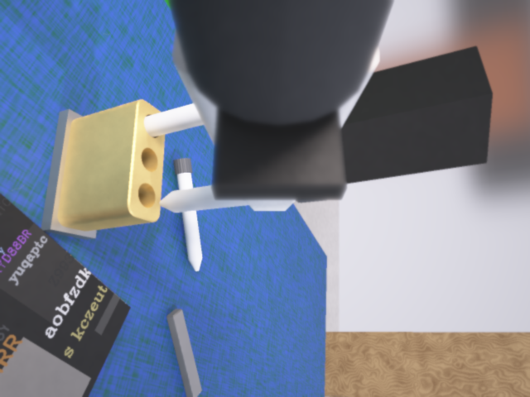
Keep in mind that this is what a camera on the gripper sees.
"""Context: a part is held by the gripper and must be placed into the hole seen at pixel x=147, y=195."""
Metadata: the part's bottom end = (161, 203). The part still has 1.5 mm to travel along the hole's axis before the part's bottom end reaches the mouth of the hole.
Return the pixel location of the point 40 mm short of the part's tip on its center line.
(209, 197)

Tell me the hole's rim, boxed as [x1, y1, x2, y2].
[138, 183, 155, 207]

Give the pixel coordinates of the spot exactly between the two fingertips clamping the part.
(269, 192)

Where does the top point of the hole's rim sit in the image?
(144, 183)

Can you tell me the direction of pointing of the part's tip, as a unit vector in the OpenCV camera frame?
[-0.85, 0.10, 0.51]

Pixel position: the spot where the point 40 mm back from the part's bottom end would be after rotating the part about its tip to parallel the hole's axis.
(215, 194)

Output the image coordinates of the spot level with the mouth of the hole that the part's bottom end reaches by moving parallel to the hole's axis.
(159, 203)

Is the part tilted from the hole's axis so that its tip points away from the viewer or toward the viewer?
Away

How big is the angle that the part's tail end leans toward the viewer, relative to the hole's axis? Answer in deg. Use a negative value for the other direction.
8

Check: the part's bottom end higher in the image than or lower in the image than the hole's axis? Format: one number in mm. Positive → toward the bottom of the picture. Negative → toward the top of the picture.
7

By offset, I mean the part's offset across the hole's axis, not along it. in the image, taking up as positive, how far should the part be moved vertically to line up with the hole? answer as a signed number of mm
+7 mm

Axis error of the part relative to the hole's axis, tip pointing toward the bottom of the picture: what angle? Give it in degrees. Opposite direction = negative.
-1

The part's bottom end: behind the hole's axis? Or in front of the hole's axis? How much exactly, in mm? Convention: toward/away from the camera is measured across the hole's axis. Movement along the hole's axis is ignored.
Behind, 10 mm

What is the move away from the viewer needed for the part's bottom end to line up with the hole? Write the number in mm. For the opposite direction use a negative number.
-10

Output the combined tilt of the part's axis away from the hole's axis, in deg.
8°
